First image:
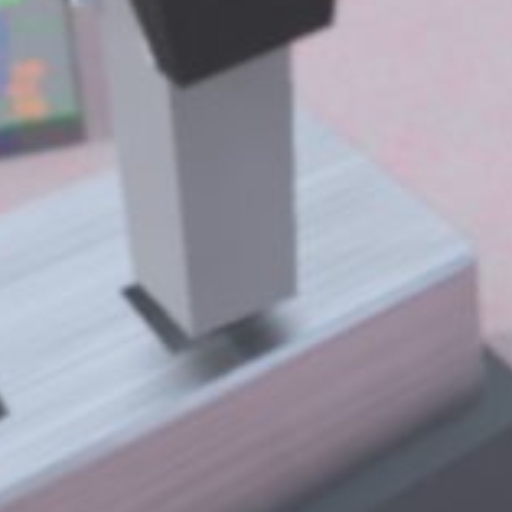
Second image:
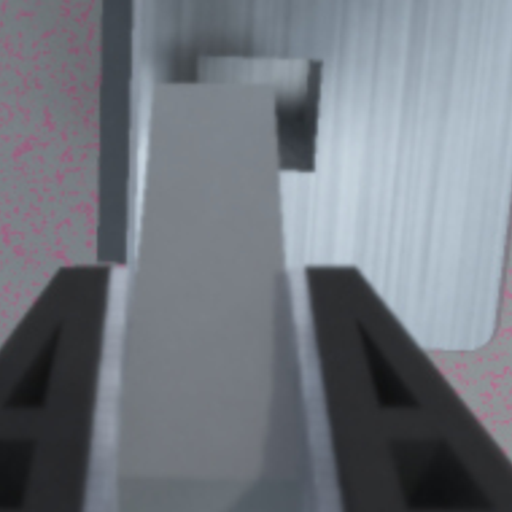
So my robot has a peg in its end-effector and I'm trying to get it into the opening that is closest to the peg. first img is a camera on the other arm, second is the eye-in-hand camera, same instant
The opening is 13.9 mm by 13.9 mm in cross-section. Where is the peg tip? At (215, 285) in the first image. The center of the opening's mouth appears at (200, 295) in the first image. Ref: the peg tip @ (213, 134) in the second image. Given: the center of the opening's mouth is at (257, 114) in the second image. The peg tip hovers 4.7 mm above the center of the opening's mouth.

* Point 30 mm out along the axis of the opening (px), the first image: (139, 67)
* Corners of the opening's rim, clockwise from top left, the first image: (118, 290), (224, 241), (283, 300), (172, 355)
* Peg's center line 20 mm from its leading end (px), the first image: (202, 126)
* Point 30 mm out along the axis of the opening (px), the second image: (273, 257)
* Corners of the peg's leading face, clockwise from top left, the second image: (153, 83), (273, 84), (271, 183), (156, 182)
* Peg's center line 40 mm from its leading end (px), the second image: (209, 412)
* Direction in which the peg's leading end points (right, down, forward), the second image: [0.04, -0.42, 0.91]
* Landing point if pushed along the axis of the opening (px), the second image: (212, 115)
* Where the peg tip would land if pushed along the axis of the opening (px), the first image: (223, 317)
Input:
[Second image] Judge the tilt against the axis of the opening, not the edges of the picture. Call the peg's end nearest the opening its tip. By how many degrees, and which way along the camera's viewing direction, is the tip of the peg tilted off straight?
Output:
7° toward the camera
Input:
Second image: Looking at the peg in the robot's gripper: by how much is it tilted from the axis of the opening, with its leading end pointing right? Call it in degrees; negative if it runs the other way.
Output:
2
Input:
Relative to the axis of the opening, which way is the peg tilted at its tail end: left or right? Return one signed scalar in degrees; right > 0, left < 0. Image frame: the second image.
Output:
-2
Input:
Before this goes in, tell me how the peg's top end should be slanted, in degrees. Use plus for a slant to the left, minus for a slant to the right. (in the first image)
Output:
+8°
